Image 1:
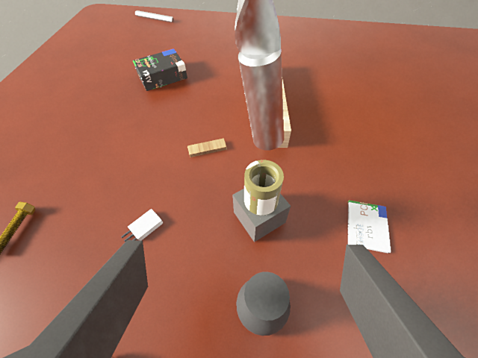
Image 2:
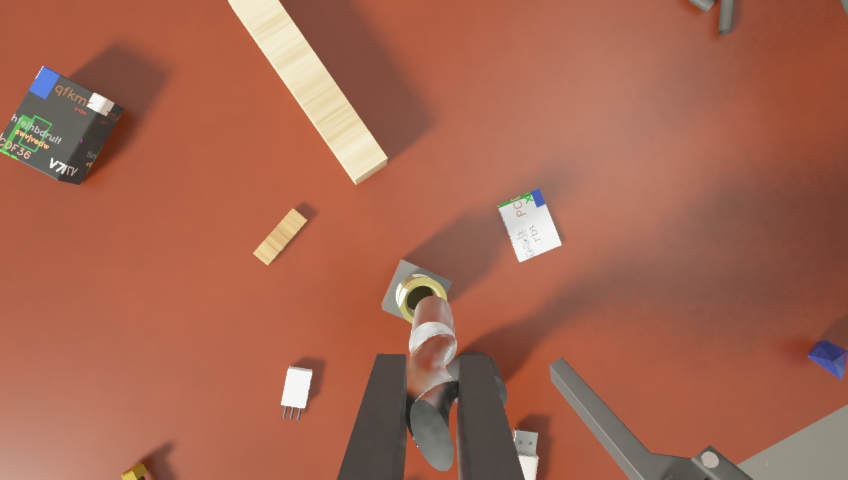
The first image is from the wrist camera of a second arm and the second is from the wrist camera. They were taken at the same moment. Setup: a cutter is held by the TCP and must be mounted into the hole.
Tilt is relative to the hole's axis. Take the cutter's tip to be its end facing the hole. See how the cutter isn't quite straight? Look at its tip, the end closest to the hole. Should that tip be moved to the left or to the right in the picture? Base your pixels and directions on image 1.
Left

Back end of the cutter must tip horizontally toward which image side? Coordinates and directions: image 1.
Right

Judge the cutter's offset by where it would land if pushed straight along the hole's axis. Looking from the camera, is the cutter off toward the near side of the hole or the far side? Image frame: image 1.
Near side

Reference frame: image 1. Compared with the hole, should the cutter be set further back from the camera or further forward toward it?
Further back

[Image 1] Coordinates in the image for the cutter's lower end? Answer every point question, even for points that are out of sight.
[268, 140]

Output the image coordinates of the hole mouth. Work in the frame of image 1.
[264, 175]

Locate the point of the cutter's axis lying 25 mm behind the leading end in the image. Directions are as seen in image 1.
[263, 91]

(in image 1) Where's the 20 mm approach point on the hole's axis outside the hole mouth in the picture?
[266, 149]

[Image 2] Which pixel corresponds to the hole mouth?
[423, 301]

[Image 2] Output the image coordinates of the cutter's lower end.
[433, 313]

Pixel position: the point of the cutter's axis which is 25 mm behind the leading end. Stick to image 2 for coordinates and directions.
[433, 331]

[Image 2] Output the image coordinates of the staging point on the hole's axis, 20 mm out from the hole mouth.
[428, 308]

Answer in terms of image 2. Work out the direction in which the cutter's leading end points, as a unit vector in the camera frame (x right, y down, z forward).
[0.02, -0.07, 1.00]

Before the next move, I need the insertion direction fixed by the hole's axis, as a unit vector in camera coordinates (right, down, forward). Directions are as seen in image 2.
[-0.10, 0.01, 0.99]

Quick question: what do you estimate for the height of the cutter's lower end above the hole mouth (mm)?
27.1 mm

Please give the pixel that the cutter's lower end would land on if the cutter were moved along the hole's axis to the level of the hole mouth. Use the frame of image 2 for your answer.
[425, 303]

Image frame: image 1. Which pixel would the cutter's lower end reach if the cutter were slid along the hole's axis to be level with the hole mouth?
[264, 177]
